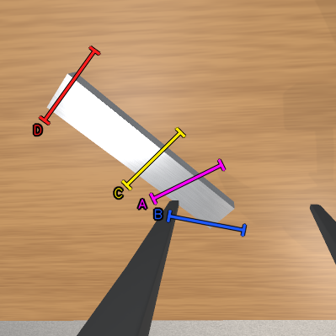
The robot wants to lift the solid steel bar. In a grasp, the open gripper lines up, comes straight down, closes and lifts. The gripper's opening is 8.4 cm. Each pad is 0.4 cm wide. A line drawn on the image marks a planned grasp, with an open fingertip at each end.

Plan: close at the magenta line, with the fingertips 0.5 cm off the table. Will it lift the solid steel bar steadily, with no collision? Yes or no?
No
